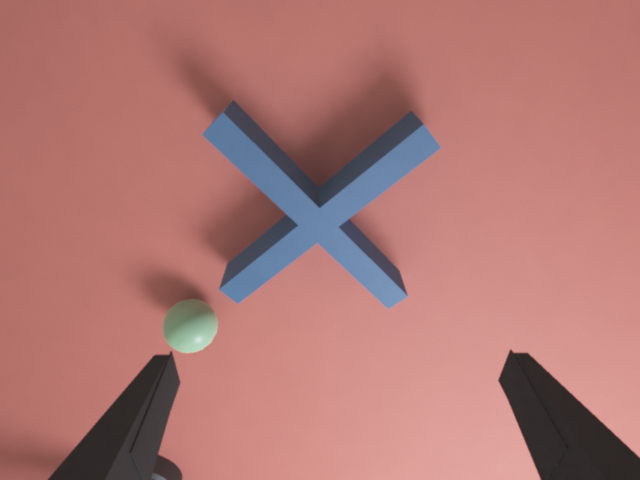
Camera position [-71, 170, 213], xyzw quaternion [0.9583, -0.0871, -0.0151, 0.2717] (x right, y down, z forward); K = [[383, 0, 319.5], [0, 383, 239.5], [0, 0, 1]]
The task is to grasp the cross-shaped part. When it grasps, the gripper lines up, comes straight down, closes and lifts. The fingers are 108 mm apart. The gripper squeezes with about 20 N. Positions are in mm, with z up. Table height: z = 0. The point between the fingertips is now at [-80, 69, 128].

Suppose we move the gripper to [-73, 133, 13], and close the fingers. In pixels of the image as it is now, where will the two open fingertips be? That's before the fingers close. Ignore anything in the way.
[211, 91] and [428, 93]

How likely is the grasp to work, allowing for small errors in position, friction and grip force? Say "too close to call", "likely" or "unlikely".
unlikely

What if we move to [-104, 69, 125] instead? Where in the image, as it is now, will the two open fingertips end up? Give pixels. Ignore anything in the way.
[110, 371] and [428, 369]

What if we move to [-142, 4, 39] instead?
[162, 334] and [335, 334]

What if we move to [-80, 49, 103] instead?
[212, 351] and [474, 349]

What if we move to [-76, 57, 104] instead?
[214, 337] and [485, 335]

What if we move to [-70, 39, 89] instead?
[247, 339] and [484, 338]

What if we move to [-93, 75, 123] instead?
[138, 349] and [460, 348]
